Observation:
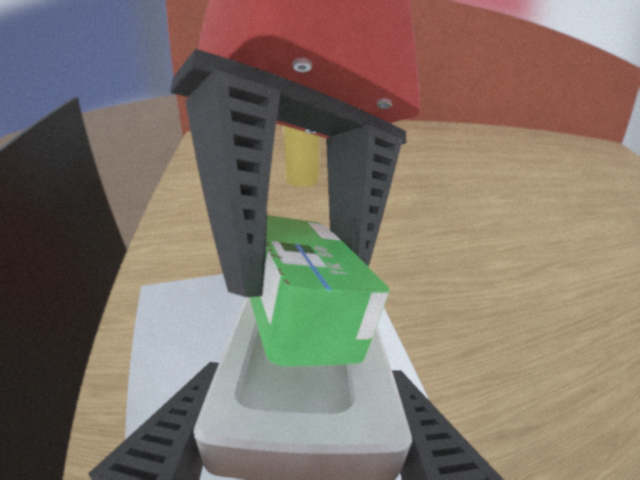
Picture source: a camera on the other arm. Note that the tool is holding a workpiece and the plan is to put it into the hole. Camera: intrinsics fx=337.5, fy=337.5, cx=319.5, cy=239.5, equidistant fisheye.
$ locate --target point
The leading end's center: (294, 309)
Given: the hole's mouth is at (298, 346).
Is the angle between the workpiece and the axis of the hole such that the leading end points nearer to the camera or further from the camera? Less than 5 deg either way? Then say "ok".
ok
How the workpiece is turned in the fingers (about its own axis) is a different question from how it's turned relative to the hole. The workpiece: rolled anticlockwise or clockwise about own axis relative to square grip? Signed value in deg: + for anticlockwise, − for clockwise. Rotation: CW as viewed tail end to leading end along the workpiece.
-19
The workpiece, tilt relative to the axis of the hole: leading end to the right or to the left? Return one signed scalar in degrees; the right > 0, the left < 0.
-10
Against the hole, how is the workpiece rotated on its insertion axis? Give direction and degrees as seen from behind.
Anticlockwise 18°
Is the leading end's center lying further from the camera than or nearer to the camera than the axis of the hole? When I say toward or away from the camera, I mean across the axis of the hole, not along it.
Further
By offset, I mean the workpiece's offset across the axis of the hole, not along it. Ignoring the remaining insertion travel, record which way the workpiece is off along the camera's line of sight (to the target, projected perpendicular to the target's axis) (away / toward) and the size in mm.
Away, 4 mm
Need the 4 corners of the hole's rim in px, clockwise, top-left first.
(261, 302), (341, 305), (357, 413), (230, 407)
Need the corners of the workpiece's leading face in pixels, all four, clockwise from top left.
(241, 268), (309, 274), (369, 363), (269, 367)
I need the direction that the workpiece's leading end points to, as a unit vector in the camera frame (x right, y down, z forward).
[-0.23, 0.93, 0.29]
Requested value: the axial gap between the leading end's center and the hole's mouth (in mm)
12
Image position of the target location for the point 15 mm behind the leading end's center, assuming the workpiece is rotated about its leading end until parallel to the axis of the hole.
(295, 265)
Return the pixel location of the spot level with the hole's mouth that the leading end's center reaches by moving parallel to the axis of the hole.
(293, 340)
